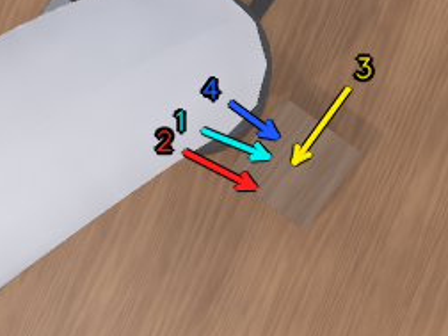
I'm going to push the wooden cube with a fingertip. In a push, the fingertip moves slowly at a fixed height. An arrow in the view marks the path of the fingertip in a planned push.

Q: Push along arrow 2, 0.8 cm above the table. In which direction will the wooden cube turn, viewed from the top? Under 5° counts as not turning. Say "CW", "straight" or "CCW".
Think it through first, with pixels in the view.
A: The push goes from (185, 152) to (253, 187).
In the view, it goes mostly right.
The center of mass is at (293, 164).
The push's line passes below the center of mass.
Pushing right, below the center of mass, turns it counterclockwise.
Answer: CCW
